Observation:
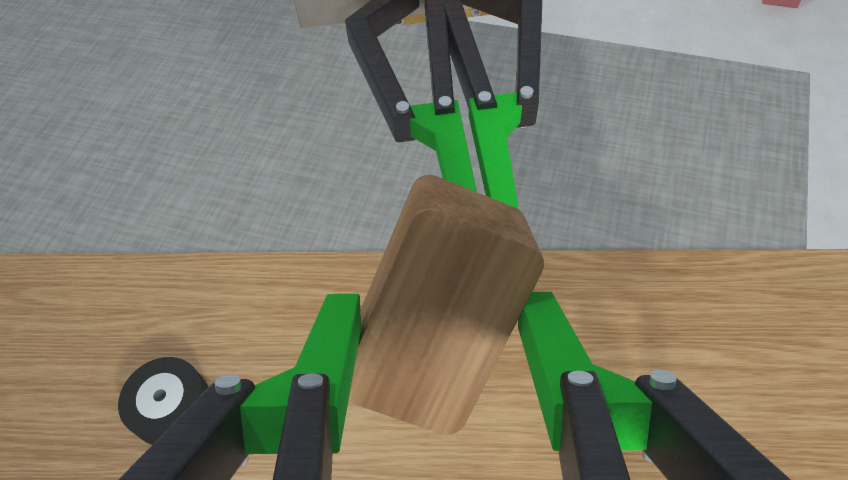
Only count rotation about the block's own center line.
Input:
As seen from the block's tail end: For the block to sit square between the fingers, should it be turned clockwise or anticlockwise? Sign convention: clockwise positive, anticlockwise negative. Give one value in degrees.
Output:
-22.8
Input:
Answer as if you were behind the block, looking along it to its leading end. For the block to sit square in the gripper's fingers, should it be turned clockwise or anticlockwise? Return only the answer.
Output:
anticlockwise
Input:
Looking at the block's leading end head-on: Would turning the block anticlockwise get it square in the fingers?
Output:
no
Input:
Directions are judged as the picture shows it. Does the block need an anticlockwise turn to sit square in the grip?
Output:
yes
